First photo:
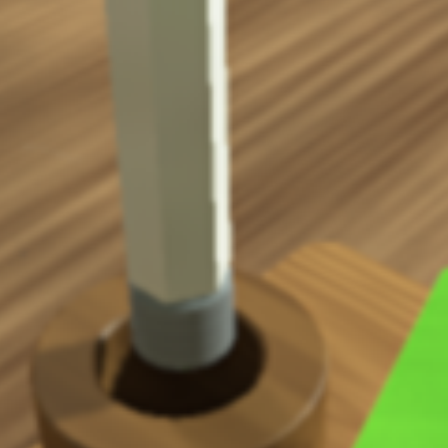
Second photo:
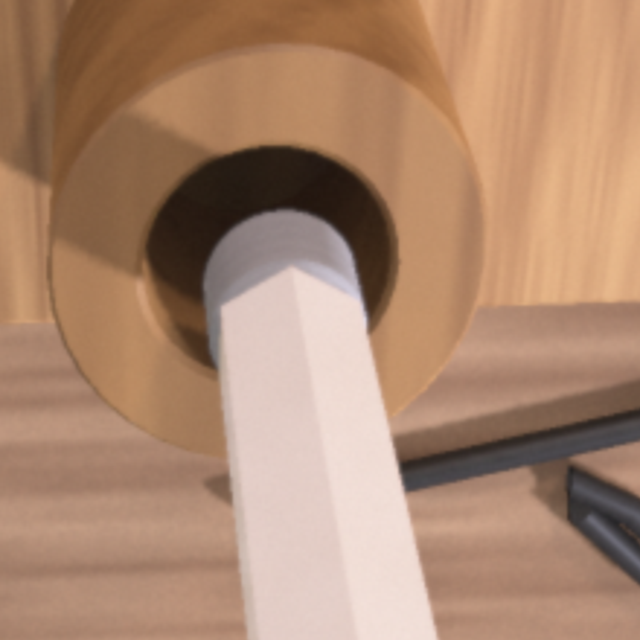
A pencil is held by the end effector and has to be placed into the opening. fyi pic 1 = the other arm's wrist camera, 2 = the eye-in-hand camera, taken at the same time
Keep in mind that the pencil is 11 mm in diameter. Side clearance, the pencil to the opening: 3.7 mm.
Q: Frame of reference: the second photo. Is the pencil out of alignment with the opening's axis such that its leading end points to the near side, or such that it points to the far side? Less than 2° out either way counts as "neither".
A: neither
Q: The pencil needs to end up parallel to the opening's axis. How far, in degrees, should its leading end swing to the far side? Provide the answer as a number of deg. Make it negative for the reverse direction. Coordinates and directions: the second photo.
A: 0.1
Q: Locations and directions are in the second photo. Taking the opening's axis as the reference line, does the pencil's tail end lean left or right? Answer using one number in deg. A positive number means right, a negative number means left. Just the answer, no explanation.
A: 0.5
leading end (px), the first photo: [183, 340]
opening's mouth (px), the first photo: [180, 354]
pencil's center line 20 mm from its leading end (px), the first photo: [175, 191]
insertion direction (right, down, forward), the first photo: [-0.01, 0.80, 0.60]
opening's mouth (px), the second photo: [266, 269]
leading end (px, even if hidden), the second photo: [278, 276]
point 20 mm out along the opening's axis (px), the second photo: [284, 402]
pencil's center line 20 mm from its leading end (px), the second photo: [300, 412]
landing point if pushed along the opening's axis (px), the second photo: [276, 268]
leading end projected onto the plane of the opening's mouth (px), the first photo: [184, 350]
